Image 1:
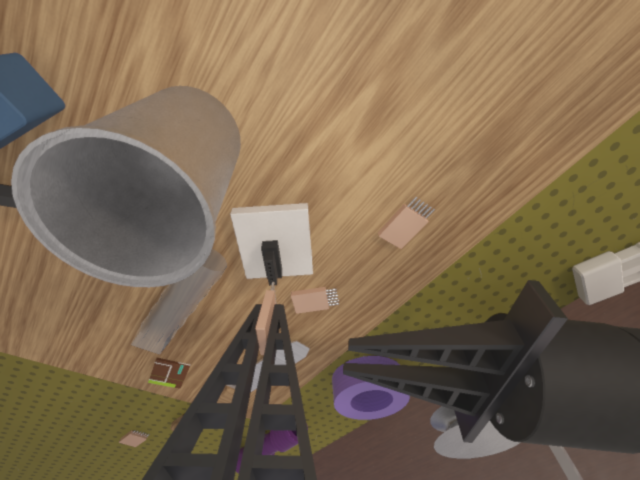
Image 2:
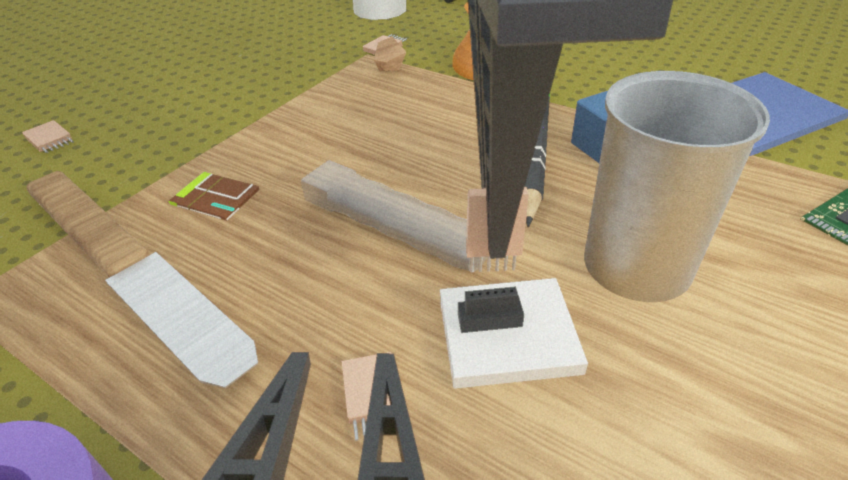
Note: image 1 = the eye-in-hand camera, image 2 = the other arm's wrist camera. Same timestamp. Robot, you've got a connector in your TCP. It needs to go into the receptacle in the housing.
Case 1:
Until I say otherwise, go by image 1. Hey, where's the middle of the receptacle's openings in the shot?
(270, 273)

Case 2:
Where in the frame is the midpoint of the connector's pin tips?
(274, 292)

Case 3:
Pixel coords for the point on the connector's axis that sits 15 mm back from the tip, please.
(268, 317)

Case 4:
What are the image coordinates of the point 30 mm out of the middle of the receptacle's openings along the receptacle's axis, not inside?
(265, 321)

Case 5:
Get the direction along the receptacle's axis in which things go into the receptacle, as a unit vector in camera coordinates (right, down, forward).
[-0.05, -0.58, 0.81]

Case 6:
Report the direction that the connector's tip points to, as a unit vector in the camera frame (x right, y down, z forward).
[0.05, -0.56, 0.82]

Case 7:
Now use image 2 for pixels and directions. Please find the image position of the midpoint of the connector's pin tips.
(492, 270)

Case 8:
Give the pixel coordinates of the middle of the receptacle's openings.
(491, 292)

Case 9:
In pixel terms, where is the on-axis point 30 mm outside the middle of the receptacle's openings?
(496, 220)

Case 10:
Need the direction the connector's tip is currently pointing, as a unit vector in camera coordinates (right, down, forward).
[0.01, 0.81, 0.58]

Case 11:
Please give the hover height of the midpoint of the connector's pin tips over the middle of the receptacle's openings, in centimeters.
1.27

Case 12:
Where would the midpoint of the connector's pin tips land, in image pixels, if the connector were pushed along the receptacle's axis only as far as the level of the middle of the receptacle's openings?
(490, 298)

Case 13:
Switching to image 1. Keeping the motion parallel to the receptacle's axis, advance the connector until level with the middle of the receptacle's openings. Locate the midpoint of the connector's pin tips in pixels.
(276, 274)

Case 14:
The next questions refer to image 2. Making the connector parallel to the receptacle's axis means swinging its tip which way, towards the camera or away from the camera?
Away

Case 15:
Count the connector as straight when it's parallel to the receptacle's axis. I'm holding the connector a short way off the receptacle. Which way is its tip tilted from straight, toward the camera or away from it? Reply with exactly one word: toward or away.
toward

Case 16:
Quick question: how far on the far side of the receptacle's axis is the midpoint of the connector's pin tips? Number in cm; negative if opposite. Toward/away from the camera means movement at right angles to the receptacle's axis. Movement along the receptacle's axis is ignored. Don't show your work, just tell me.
-0.27

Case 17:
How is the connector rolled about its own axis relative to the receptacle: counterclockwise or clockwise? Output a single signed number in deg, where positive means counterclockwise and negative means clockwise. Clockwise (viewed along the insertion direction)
-2

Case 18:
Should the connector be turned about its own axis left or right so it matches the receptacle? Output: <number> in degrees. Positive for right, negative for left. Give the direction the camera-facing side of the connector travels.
2
